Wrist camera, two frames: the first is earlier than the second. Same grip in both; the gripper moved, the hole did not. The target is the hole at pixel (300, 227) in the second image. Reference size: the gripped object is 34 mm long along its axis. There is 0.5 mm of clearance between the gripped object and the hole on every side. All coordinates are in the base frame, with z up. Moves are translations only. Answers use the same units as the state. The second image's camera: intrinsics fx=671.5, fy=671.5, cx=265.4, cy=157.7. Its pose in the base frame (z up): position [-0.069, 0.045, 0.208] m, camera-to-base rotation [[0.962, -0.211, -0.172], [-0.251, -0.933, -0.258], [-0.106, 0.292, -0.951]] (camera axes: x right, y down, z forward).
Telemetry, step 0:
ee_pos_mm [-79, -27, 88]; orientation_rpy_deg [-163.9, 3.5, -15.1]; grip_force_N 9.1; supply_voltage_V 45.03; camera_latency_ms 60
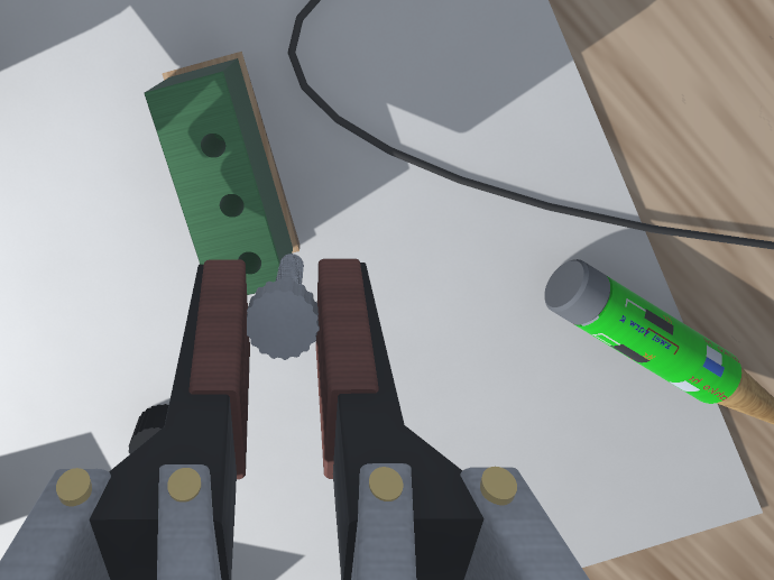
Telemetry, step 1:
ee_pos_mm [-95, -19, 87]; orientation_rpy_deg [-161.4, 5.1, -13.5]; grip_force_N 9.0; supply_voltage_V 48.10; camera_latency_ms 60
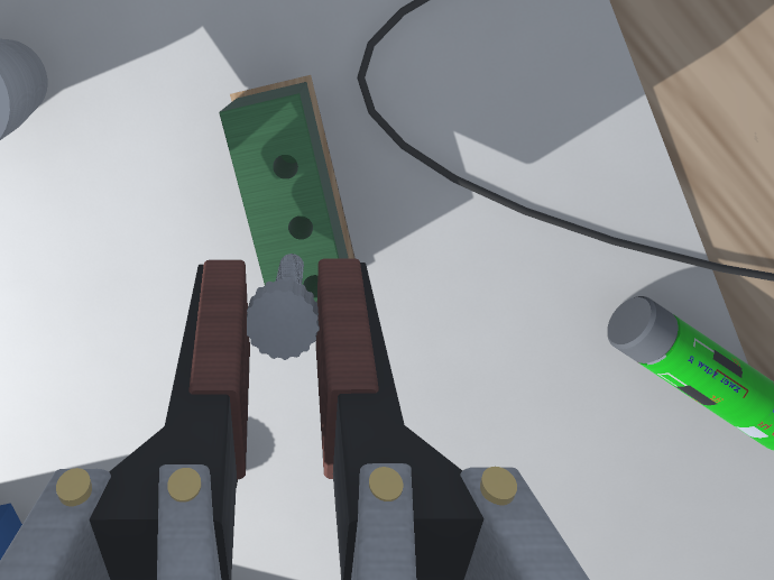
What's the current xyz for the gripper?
[-95, -19, 87]
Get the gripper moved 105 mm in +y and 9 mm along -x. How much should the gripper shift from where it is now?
[-9, 105, 0]
